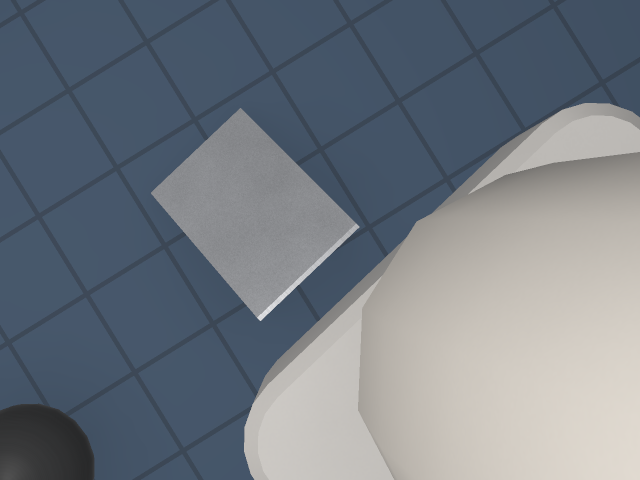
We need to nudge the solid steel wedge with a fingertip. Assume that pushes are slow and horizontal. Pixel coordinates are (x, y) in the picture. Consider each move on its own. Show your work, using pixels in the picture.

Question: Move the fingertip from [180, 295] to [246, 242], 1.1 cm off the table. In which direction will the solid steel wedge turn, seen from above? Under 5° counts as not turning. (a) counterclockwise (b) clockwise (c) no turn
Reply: Center of mass: [268, 228]
Looking along the push, its line passes 0.1 cm left of the center of mass.
That leaves almost no lever to turn it.
Answer: c

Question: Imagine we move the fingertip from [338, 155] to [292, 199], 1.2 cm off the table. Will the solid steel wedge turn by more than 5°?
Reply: Center of mass: [268, 228]
Looking along the push, its line passes 0.2 cm right of the center of mass.
That leaves almost no lever to turn it.
Answer: No.
